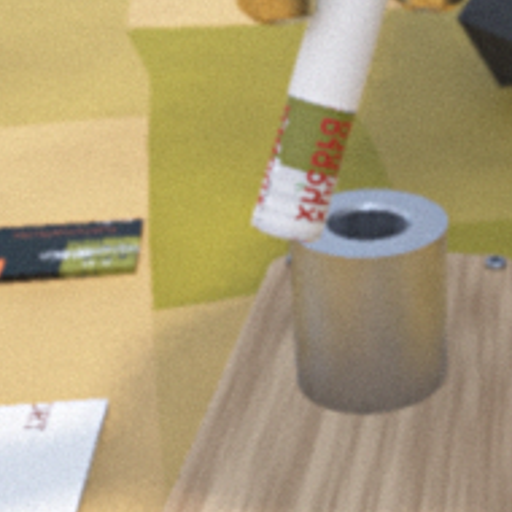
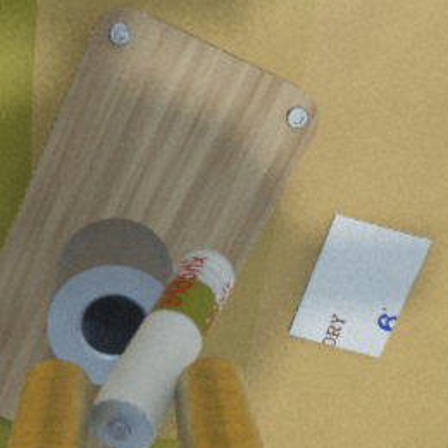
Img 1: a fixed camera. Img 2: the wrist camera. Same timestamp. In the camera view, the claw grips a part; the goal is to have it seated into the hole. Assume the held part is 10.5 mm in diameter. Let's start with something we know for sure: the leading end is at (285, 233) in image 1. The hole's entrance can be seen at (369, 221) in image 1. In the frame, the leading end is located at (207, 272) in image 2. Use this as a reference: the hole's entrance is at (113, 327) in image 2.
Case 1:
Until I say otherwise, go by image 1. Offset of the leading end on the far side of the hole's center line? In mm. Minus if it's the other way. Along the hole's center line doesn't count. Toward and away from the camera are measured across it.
-19

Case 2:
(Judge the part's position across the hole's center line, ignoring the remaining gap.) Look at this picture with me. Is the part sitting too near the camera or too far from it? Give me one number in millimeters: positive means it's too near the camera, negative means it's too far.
+19 mm

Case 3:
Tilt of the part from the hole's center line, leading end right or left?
left

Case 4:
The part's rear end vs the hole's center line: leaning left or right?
right

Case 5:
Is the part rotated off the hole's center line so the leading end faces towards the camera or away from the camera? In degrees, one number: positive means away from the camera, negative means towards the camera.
-17

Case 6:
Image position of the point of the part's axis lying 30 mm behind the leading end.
(338, 45)

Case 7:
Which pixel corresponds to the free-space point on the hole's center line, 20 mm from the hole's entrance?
(366, 113)

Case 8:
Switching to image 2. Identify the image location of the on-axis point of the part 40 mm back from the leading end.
(130, 409)

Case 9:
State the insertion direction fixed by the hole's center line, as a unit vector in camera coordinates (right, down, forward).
[0.01, -0.42, 0.91]

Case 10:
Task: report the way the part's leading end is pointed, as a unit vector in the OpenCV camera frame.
[0.37, -0.55, 0.75]

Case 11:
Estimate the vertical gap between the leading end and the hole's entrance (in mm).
8 mm

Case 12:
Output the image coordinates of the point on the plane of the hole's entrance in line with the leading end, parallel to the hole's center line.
(203, 258)

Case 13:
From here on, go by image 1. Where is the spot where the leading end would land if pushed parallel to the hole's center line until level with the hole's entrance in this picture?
(288, 278)

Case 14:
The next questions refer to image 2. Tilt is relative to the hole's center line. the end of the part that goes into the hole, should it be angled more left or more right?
left

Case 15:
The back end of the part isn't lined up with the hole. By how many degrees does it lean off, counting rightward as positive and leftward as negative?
-22°

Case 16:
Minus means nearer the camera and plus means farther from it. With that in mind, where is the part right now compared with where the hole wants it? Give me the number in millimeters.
-13 mm
